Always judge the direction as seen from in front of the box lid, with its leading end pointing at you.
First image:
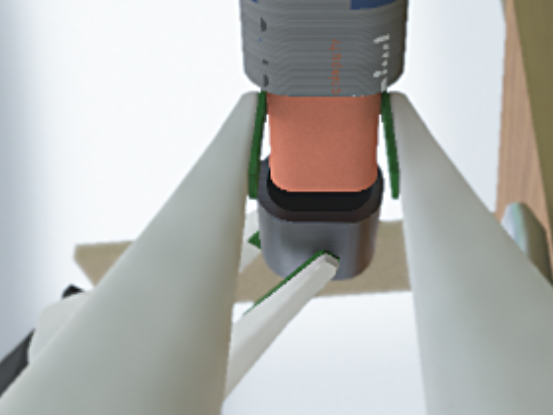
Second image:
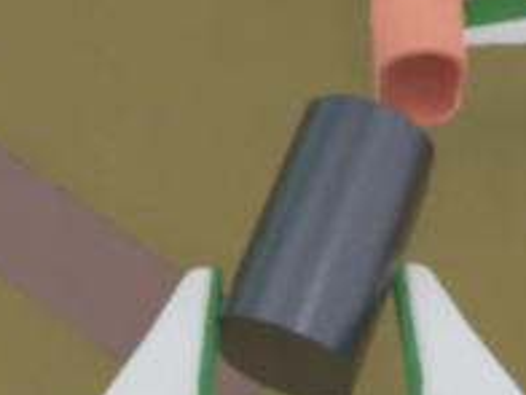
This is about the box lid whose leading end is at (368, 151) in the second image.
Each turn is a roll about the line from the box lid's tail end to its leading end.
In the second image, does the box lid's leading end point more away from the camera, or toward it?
away
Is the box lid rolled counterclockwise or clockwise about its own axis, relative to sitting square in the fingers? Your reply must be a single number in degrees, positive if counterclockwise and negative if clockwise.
0
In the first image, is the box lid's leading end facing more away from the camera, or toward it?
toward
